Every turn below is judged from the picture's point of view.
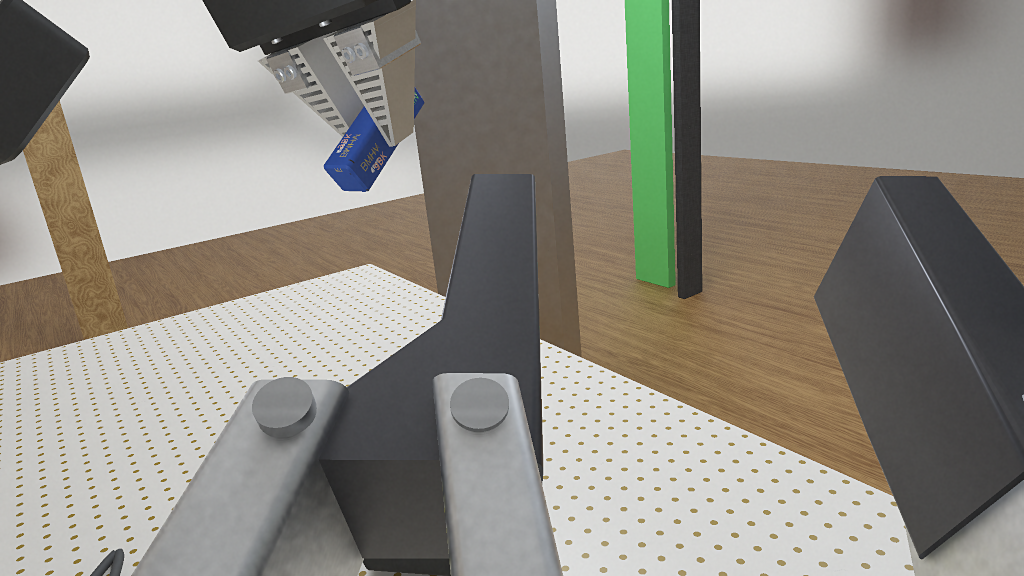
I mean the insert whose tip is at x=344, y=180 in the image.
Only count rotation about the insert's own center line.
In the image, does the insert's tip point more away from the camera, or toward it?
Toward
